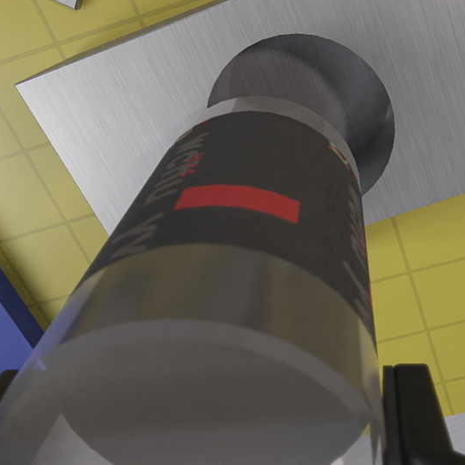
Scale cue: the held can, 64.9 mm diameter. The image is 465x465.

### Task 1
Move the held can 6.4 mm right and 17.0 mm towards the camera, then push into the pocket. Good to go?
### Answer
No. Swing the held can's tail end 2 deg left, pivoting on its leading end. Then make that move, and push it straight in.

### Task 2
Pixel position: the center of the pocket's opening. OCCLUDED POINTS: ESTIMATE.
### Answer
(300, 131)

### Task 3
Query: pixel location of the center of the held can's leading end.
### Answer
(264, 188)

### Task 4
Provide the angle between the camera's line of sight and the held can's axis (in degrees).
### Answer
25 deg

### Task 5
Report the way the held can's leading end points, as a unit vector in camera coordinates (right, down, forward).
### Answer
[-0.05, -0.47, 0.88]

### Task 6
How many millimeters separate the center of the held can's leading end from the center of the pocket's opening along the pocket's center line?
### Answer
18.6 mm

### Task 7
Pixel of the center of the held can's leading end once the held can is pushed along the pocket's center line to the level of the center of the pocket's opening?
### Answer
(270, 168)
